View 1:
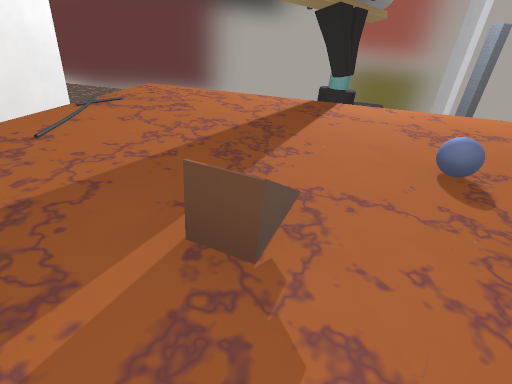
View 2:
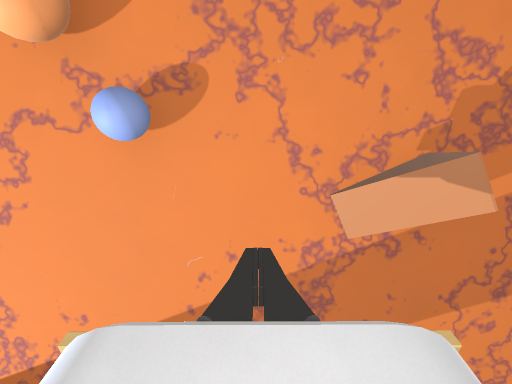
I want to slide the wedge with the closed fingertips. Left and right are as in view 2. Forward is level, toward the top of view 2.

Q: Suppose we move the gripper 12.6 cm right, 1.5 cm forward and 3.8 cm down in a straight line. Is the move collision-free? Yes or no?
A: Yes
